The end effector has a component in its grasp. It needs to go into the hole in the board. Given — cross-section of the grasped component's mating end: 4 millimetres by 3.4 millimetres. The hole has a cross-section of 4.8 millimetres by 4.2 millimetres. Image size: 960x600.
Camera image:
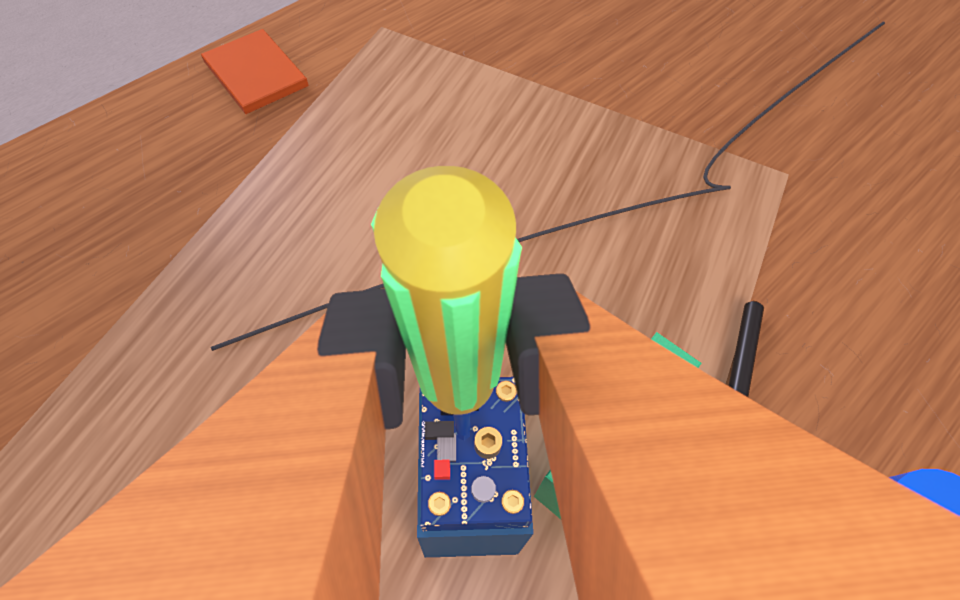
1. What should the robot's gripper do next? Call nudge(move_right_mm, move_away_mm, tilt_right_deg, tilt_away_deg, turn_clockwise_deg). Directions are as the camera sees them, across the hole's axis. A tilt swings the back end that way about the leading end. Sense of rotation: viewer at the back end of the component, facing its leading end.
nudge(7.5, 1.8, 1, 8, 4)
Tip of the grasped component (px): (463, 433)
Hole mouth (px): (488, 440)
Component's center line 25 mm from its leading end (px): (462, 417)
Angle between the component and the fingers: 50 degrees
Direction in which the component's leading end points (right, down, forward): [-0.01, 0.37, 0.93]
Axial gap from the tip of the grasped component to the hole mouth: 9.7 mm
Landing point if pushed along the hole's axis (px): (463, 443)
